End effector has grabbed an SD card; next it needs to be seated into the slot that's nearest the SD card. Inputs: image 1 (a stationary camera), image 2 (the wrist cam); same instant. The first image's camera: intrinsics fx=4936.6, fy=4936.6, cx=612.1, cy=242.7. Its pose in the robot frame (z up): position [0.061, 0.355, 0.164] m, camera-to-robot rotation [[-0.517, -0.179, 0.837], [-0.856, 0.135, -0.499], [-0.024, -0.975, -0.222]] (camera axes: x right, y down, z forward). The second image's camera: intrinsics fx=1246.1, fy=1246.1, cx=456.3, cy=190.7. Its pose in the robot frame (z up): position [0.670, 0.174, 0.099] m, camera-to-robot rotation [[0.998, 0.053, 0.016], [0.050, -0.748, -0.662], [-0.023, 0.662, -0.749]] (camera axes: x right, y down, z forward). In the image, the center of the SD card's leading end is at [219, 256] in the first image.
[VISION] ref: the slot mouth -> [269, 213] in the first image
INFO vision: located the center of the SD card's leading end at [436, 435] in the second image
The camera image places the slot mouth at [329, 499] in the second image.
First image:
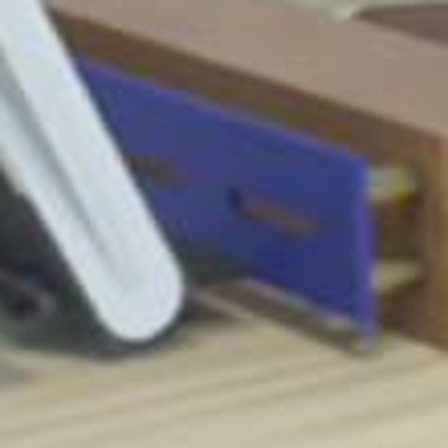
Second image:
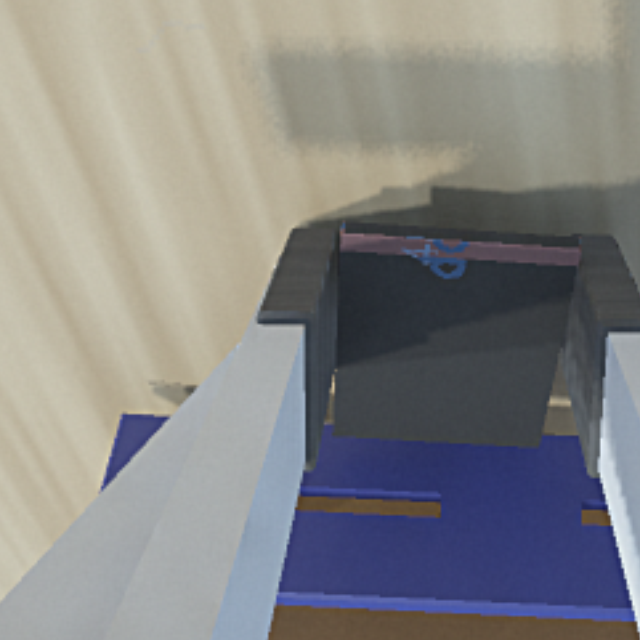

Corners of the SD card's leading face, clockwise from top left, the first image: [184, 235], [254, 263], [255, 278], [185, 249]
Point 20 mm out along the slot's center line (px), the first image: [139, 233]
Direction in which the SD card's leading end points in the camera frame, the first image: [0.88, -0.14, 0.46]
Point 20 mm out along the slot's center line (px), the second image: [326, 385]
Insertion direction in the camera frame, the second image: [-0.05, 0.75, 0.66]
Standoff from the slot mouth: 0.002 m
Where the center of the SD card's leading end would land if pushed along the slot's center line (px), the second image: [435, 447]
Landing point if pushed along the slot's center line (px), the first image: [233, 254]
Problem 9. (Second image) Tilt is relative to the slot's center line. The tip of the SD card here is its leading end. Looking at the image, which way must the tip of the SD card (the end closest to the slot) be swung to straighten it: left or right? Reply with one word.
right
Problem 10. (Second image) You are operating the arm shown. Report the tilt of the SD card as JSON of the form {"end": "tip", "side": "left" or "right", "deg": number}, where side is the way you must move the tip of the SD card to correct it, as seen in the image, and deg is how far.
{"end": "tip", "side": "right", "deg": 2}
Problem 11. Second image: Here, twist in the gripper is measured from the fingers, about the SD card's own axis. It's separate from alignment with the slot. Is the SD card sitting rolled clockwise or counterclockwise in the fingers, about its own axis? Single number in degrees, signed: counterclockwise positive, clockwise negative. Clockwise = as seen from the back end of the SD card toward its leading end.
0
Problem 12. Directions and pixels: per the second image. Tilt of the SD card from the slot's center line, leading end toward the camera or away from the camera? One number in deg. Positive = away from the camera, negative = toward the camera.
-1
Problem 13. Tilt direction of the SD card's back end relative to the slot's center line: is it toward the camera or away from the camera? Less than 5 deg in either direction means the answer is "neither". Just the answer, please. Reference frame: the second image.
neither
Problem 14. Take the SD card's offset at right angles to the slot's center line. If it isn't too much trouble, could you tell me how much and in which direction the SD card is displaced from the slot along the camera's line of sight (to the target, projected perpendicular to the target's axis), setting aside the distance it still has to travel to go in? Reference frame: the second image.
7 mm away from the camera
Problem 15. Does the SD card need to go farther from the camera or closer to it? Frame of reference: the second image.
Closer to the camera, by 7 mm.
